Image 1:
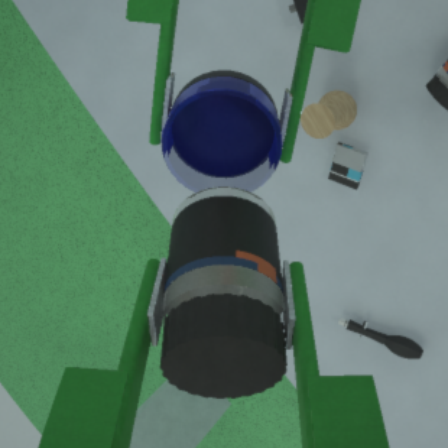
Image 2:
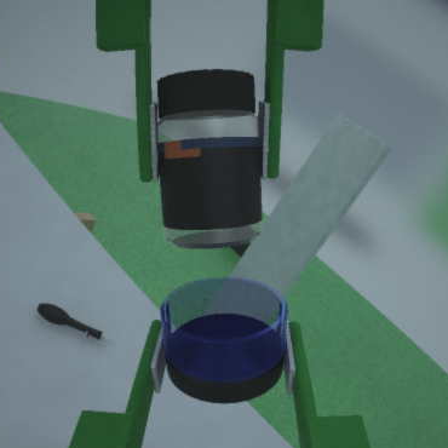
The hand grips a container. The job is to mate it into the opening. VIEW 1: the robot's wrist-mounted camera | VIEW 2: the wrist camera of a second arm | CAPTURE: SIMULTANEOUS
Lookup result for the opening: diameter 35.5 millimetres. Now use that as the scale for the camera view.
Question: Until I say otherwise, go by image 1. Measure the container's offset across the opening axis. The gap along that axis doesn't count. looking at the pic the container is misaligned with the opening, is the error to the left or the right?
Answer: to the right

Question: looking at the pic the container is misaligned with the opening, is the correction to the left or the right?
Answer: to the left

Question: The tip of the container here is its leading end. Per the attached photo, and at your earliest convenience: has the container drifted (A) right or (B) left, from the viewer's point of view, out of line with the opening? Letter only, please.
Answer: A

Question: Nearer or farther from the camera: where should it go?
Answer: nearer

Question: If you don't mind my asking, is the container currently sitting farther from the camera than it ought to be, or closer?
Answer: farther

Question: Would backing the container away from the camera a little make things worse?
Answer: Yes

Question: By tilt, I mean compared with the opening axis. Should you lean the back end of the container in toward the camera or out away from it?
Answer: toward

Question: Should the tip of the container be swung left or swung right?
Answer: It should be swung right.

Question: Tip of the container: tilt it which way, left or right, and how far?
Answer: 2.3° to the right
